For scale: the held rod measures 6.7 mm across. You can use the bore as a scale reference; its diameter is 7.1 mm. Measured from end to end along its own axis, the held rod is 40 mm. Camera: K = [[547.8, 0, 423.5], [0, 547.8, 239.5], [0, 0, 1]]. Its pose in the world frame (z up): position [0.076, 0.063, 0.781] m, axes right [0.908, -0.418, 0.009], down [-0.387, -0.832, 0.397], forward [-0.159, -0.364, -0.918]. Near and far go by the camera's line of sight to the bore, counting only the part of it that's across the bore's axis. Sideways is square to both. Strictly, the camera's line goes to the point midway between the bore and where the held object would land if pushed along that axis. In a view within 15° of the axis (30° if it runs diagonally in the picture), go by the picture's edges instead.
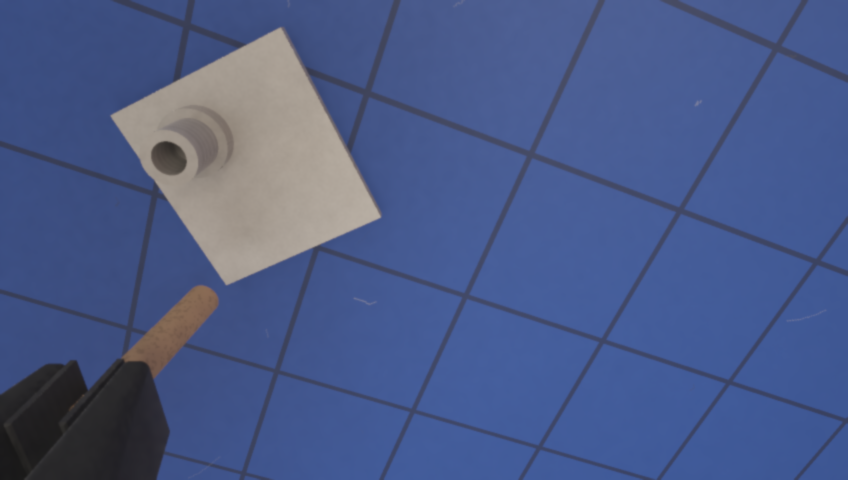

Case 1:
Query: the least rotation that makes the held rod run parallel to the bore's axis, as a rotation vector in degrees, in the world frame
[2, 7, 0]
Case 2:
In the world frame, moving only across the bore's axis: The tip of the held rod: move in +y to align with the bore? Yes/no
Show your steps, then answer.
Move down in the image ≈ -25.0 mm, along [0.30, -0.95, 0.00]
Move away from the camera ≈ -19.0 mm, along [-0.95, -0.30, 0.00]
y: -25.0 × -0.95 + -19.0 × -0.3 = 29.4 mm
So: Yes
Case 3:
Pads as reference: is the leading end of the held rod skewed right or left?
Right
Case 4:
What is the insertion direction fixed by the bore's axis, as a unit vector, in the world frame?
[0.00, 0.00, -1.00]
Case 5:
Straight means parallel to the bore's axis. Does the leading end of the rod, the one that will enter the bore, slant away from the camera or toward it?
toward
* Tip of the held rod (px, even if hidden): (206, 296)
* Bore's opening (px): (168, 158)
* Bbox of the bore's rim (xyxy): [150, 141, 186, 175]
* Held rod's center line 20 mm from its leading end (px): (155, 350)
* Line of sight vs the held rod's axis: 42 deg
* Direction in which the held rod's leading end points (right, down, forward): [0.12, -0.41, 0.90]
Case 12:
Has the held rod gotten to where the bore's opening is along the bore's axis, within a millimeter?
Yes
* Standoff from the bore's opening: 0.5 mm
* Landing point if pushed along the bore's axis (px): (206, 295)
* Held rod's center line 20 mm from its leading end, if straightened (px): (168, 348)
